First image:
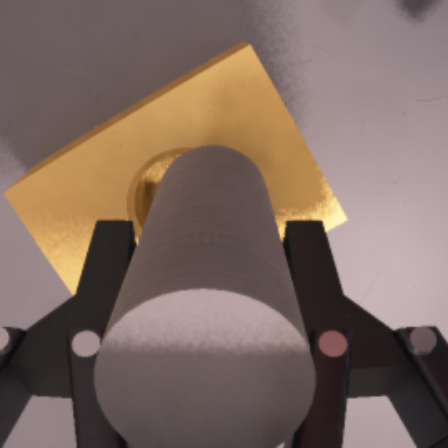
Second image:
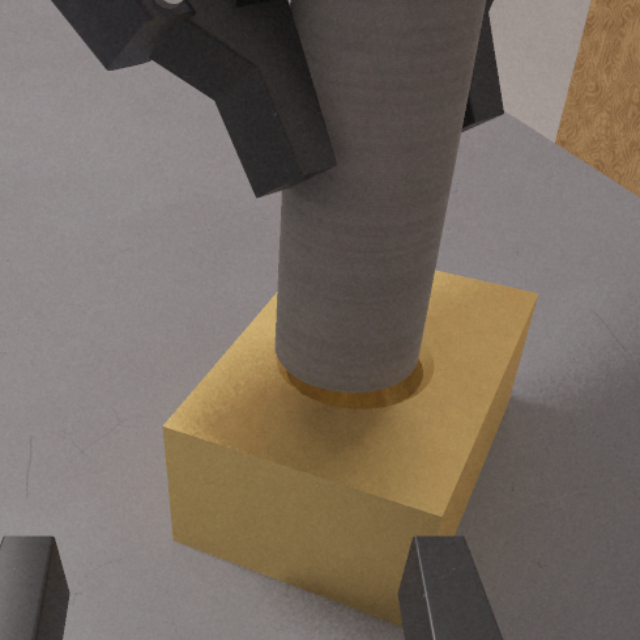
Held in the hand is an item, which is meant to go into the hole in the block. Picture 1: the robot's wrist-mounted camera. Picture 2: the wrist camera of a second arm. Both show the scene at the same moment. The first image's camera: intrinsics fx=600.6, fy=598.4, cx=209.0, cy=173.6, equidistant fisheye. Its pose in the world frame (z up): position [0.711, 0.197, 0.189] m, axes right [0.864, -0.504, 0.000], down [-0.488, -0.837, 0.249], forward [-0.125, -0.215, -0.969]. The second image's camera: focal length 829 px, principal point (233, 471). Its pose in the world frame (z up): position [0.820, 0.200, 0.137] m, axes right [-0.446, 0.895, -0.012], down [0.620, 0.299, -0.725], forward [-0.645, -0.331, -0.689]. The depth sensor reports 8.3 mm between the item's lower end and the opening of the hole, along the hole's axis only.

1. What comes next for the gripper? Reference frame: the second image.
Shift the item 1.9 mm right and 8.3 mm away from the camera. Then slide it straight in.
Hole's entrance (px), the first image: (186, 207)
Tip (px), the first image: (212, 199)
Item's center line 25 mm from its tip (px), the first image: (211, 232)
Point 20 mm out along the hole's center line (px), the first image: (183, 232)
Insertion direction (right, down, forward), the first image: [0.00, -0.25, 0.97]
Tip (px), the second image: (346, 348)
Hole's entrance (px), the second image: (354, 359)
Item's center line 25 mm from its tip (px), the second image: (359, 231)
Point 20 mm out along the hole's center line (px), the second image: (363, 275)
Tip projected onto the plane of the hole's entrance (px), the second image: (343, 382)
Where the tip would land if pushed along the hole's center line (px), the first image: (212, 190)
